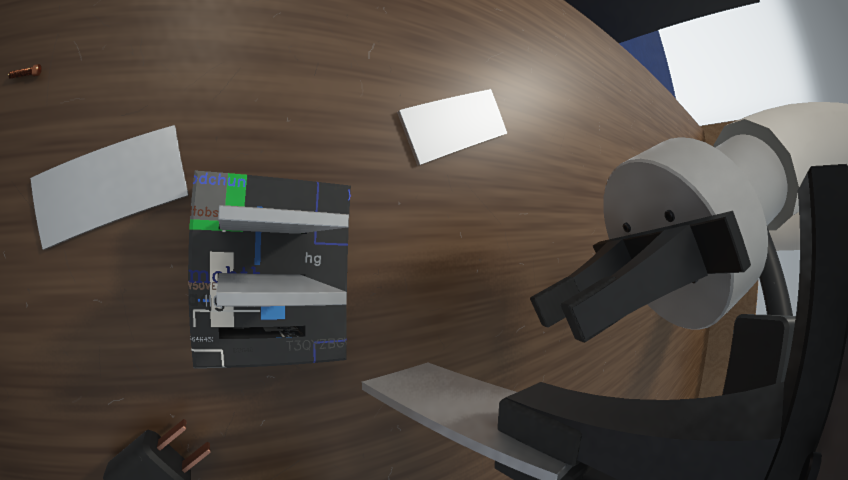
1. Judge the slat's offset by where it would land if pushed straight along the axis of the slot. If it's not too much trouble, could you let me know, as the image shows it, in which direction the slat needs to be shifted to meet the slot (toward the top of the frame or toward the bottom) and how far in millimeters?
Toward the top of the frame, 15.2 mm
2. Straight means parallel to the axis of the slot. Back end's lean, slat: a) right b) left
a
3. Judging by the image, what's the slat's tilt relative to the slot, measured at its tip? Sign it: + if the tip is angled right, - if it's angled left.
-9°
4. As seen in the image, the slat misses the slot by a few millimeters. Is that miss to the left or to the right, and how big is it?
To the right, 39.1 mm
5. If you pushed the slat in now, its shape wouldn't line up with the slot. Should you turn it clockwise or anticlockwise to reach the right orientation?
Turn it clockwise.
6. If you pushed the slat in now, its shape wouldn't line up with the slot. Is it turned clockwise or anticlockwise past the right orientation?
It's turned anticlockwise past it.
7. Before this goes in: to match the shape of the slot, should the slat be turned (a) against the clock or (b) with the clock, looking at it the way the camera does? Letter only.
b
